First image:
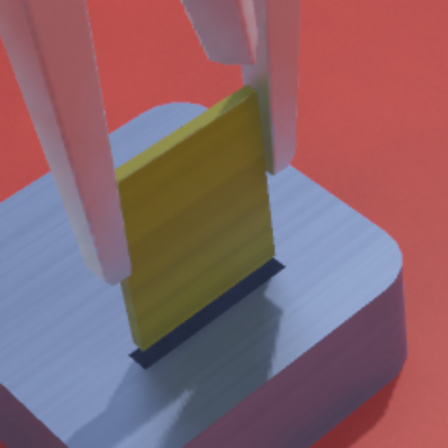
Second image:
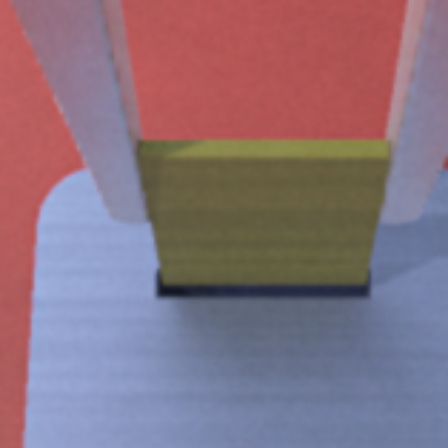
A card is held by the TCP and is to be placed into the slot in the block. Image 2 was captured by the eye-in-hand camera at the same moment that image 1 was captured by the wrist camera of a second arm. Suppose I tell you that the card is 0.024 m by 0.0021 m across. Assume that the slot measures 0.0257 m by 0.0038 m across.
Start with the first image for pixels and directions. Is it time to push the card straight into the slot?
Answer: Yes. It's lined up and straight, so push it straight in.
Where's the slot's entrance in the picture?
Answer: (209, 310)
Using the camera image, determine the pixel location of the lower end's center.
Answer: (206, 299)
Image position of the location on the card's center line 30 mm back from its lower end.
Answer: (181, 145)
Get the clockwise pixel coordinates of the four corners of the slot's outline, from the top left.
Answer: (128, 355), (268, 253), (286, 267), (145, 370)
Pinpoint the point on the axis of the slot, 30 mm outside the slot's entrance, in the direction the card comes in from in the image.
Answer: (179, 154)
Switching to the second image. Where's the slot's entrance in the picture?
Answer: (263, 283)
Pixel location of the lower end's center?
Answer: (264, 275)
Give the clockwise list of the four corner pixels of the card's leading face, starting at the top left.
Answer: (162, 267), (366, 267), (366, 284), (162, 284)
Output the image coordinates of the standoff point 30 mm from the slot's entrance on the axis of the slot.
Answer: (263, 178)
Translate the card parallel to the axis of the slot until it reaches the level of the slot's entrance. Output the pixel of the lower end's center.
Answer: (264, 283)
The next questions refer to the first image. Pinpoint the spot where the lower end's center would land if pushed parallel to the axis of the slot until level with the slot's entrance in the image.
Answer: (208, 310)
